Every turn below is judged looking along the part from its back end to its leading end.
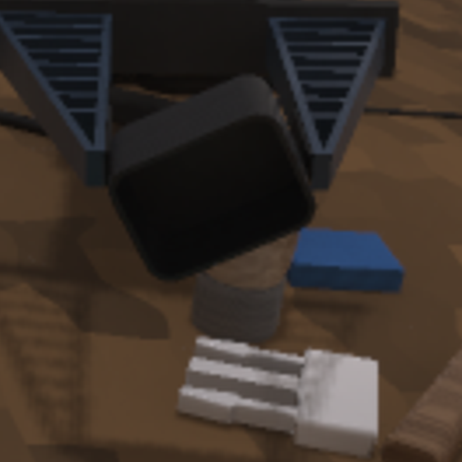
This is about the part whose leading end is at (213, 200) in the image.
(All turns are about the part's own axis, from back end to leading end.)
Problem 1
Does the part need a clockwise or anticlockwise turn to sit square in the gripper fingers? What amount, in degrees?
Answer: 26° anticlockwise
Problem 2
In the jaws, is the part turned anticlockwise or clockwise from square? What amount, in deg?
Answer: 26° clockwise
